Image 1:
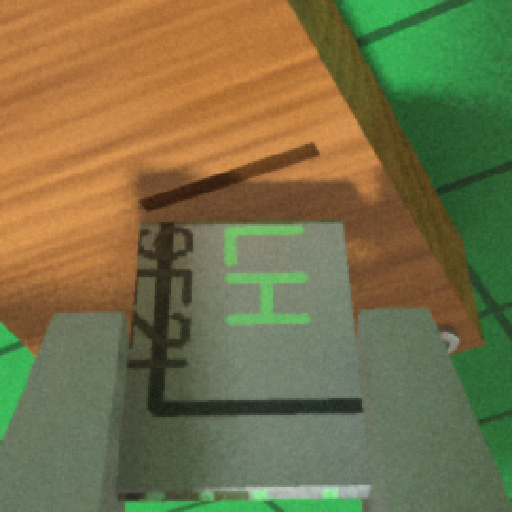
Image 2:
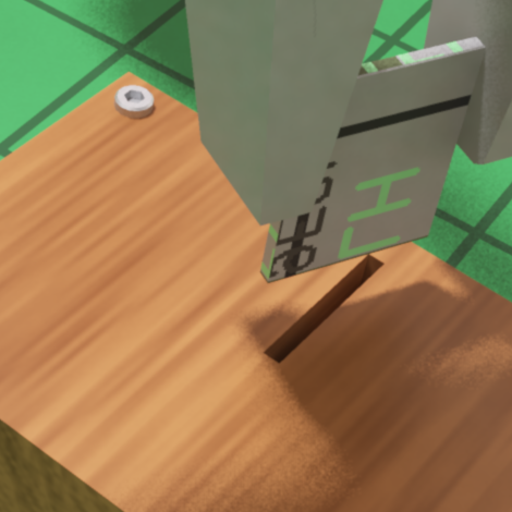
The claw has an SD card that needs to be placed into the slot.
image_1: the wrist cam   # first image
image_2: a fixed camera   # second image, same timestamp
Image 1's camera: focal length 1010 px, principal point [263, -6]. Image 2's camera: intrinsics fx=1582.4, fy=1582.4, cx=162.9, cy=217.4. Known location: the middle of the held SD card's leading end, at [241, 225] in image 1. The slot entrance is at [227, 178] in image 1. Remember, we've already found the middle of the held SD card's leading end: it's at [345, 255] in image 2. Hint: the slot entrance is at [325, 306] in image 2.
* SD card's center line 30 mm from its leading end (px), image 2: [391, 74]
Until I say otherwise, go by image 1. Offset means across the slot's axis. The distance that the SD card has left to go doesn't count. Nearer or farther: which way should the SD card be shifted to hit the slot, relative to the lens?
Farther
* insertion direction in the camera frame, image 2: [-0.10, 0.71, 0.70]
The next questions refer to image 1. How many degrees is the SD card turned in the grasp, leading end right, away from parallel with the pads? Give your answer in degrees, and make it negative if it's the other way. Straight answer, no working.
0
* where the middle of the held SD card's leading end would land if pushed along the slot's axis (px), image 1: [241, 173]
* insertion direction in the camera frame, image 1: [-0.02, -0.62, 0.79]
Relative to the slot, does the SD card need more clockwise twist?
No.
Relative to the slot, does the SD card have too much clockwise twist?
Yes.
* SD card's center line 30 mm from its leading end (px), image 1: [243, 474]
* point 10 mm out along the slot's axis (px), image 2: [339, 253]
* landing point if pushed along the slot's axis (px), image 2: [333, 298]
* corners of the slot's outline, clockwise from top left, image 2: [262, 352], [368, 253], [384, 263], [279, 363]
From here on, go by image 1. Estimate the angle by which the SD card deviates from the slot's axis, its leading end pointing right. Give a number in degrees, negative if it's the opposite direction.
0
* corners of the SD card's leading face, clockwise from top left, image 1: [140, 221], [342, 219], [341, 230], [141, 232]
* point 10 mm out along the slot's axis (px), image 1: [227, 242]
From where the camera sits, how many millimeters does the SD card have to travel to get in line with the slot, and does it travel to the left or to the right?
1.7 mm, to the left
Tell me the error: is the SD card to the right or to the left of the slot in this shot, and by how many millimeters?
To the right, 1.7 millimeters
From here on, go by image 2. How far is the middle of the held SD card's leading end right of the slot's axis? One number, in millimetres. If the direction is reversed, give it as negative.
0.8
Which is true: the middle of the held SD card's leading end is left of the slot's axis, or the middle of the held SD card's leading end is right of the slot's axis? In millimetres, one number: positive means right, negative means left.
0.8
